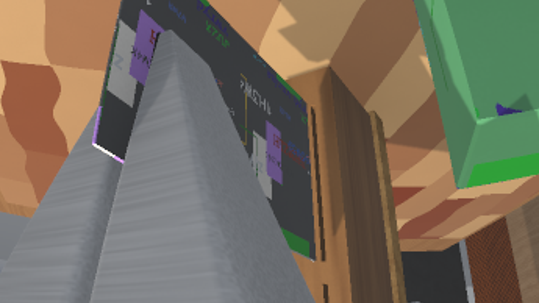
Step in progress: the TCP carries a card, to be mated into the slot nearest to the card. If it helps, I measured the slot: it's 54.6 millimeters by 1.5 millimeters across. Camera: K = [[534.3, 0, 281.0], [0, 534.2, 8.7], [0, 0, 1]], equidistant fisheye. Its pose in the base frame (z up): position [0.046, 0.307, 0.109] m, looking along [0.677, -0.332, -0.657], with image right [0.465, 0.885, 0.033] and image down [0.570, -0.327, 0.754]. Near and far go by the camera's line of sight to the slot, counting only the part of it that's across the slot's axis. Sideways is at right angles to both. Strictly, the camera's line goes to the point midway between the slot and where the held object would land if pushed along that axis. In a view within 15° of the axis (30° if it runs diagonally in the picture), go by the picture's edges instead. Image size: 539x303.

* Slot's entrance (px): (318, 178)
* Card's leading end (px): (310, 177)
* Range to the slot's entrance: 17.1 cm
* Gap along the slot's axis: 4.8 mm
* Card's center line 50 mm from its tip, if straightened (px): (220, 106)
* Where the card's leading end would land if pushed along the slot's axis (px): (316, 182)
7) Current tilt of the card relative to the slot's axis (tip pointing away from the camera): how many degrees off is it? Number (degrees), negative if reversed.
-1
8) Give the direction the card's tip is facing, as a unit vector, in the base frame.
[1.00, 0.01, 0.01]
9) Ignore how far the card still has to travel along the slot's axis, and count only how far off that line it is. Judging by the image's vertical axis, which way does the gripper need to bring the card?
Up
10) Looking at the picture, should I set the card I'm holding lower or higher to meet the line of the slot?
higher
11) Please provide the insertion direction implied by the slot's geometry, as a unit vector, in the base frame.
[1.00, 0.00, 0.00]
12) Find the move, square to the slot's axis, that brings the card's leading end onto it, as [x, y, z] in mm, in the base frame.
[0.0, 0.5, -1.1]
